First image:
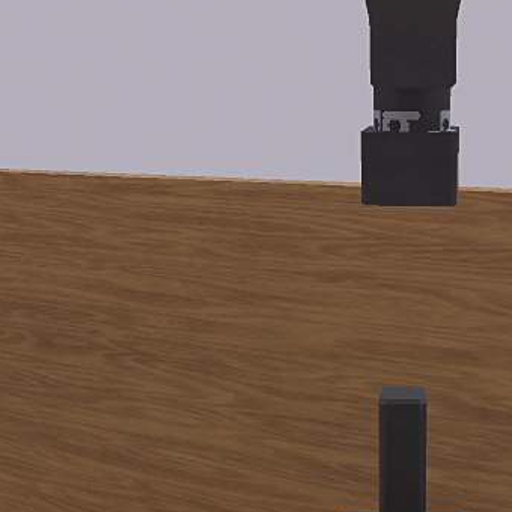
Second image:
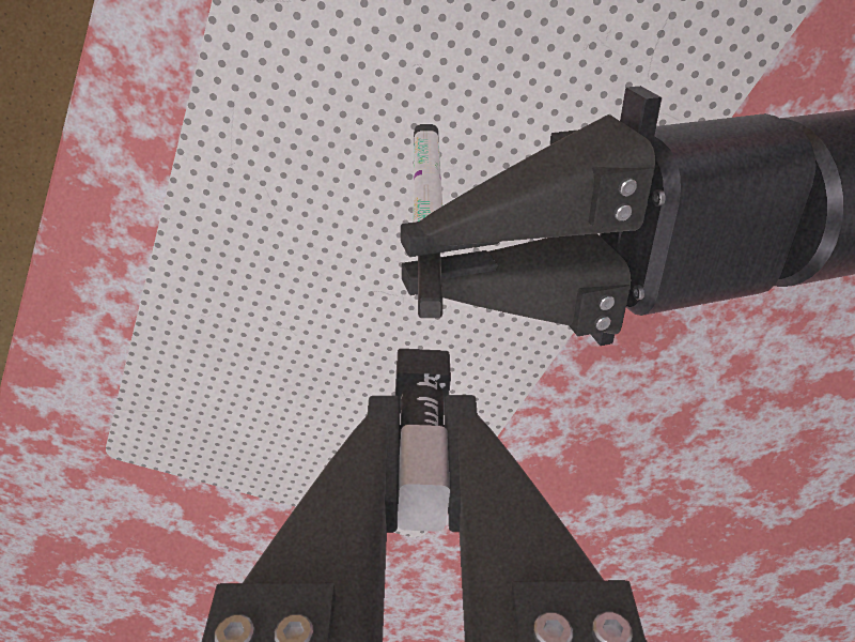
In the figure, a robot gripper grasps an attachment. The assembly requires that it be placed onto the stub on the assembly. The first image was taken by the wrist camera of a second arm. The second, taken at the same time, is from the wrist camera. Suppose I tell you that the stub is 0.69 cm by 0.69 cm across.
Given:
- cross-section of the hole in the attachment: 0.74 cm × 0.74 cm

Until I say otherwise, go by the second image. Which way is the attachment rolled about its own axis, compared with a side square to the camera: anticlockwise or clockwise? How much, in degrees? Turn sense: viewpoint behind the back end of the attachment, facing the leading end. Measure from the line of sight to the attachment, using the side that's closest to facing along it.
Clockwise, 4°

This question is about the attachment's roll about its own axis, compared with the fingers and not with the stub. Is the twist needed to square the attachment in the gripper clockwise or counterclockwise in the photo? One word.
counterclockwise

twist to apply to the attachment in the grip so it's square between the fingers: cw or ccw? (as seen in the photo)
ccw

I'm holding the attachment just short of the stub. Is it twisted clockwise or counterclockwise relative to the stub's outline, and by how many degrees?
Clockwise, 4 degrees.

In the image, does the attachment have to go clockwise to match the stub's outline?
No.

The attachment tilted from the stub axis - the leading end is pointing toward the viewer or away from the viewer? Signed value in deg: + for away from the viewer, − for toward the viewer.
0

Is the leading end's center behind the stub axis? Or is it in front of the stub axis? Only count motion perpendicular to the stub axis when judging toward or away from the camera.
In front

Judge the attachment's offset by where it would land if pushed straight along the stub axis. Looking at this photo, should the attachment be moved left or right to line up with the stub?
It should be moved right.

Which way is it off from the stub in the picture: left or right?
Left
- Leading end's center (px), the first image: (411, 199)
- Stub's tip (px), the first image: (402, 392)
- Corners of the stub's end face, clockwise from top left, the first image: (383, 385), (421, 385), (422, 398), (382, 398)
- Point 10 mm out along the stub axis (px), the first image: (402, 324)
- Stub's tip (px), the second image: (430, 309)
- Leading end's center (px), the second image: (422, 368)
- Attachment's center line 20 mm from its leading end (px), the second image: (422, 427)
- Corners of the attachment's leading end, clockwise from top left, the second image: (397, 347), (449, 349), (445, 389), (395, 386)
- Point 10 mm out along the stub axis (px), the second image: (430, 331)
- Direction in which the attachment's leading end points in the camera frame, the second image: [-0.01, -0.58, 0.81]
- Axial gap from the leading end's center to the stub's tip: 26.8 mm
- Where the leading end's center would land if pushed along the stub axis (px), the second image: (421, 306)
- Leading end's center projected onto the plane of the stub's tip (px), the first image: (411, 386)

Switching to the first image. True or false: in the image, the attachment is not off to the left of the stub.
True

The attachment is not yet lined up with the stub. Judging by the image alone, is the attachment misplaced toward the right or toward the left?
Toward the right
